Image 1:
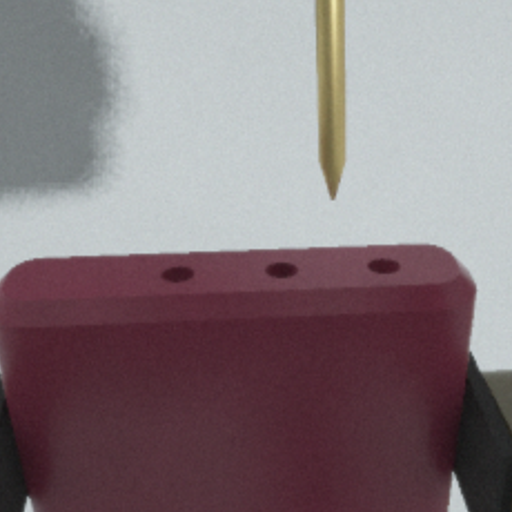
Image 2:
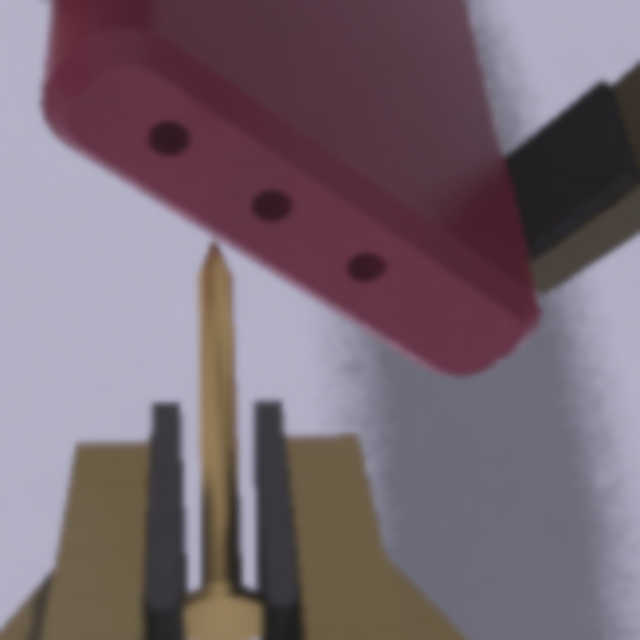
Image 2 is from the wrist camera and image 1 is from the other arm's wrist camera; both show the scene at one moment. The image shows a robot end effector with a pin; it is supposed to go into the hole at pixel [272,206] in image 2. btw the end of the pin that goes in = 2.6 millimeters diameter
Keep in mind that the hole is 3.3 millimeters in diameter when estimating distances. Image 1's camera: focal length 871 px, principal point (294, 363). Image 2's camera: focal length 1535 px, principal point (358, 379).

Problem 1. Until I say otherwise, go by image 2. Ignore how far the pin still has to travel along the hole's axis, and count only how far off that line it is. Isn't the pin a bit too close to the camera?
Yes

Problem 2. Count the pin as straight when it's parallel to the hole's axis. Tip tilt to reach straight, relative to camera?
3° away from the camera.

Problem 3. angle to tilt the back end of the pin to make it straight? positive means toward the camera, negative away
+3°

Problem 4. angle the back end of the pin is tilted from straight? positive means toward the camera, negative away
-3°

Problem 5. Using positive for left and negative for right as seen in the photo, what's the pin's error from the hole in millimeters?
+4.5 mm
